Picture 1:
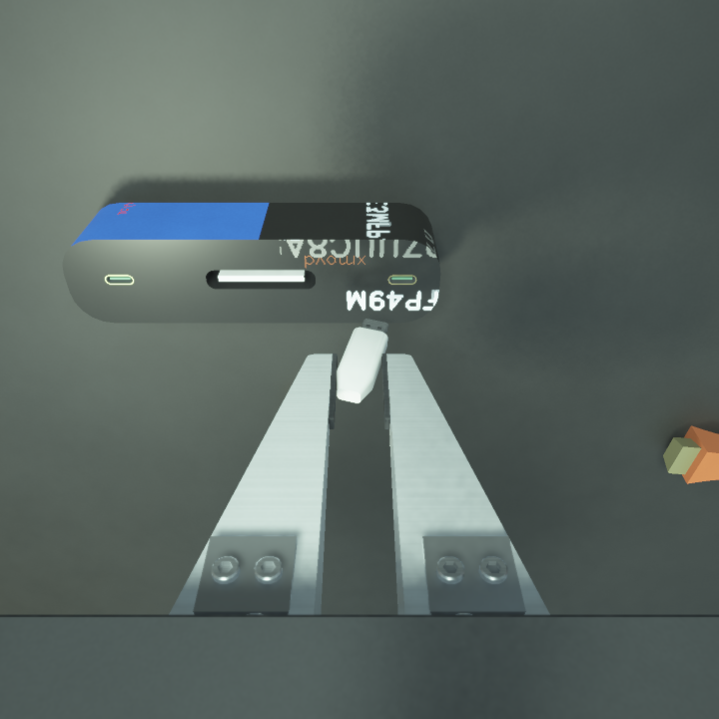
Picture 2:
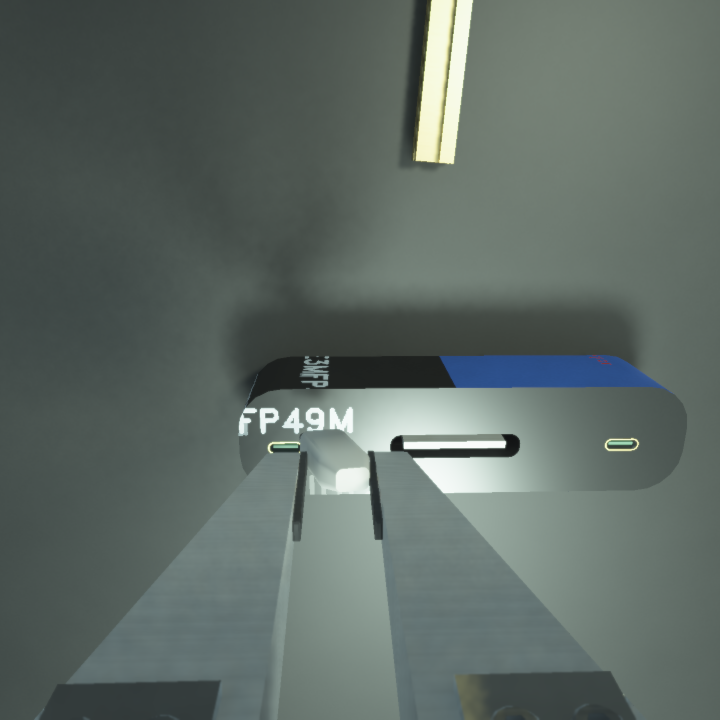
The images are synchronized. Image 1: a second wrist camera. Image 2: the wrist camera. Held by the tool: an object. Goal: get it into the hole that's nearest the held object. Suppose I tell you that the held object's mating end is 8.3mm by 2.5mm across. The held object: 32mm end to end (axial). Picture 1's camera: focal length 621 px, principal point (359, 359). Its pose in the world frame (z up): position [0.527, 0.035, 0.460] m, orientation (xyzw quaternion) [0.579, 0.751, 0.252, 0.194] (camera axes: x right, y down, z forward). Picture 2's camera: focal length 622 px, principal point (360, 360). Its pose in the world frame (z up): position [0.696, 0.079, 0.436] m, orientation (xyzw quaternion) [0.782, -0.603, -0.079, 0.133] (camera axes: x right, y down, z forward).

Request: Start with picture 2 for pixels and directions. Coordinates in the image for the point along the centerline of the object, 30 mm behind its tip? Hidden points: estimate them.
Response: (350, 476)
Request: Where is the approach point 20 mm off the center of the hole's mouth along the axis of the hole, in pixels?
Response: (278, 484)
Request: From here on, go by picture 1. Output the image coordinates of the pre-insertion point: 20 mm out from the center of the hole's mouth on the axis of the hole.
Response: (406, 313)
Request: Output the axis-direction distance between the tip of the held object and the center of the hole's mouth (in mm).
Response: 12.0 mm
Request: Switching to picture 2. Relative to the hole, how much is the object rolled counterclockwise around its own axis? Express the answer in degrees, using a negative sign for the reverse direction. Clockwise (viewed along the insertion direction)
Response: -2
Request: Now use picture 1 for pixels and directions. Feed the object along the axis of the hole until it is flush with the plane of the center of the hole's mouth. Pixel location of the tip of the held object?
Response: (375, 302)
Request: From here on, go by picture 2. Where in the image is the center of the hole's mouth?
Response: (285, 448)
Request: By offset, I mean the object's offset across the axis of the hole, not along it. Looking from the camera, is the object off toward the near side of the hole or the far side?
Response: Near side
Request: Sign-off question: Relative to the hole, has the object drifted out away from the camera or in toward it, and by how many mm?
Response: In toward the camera, 9.9 mm
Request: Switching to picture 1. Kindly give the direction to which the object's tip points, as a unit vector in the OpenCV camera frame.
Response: [0.26, -0.69, 0.68]
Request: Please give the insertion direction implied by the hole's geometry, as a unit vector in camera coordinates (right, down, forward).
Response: [0.00, -0.60, 0.80]
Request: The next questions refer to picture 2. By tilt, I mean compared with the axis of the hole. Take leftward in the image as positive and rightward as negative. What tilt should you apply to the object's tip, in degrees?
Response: -14°
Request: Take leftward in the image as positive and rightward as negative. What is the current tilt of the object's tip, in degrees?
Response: 14°
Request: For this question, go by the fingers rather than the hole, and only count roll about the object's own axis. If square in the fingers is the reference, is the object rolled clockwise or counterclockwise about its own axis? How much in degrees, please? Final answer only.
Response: clockwise, 1 degree
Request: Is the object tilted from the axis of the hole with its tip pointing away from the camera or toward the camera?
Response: away
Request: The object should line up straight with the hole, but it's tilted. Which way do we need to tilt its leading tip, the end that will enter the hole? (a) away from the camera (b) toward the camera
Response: b
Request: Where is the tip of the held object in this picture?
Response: (315, 436)
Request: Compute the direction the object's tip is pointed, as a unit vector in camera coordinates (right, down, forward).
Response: [-0.30, -0.15, 0.94]
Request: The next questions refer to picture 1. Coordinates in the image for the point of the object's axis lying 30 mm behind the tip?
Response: (350, 391)
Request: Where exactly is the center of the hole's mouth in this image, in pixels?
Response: (402, 279)
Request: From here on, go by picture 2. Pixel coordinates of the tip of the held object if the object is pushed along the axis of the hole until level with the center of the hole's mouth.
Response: (316, 417)
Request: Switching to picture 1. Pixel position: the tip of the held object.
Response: (376, 322)
